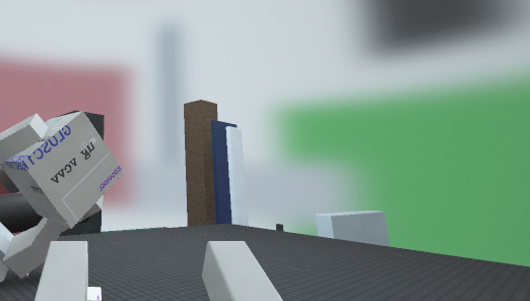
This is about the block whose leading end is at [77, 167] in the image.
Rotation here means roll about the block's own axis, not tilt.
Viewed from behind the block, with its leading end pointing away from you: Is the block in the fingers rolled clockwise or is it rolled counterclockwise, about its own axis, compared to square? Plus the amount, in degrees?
counterclockwise, 5 deg
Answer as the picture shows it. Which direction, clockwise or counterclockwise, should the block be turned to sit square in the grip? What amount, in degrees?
counterclockwise, 5 deg
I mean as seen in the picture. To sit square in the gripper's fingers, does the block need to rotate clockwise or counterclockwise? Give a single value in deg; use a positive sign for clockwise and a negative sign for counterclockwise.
-5
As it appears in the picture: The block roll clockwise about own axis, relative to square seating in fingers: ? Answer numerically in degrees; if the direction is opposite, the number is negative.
5
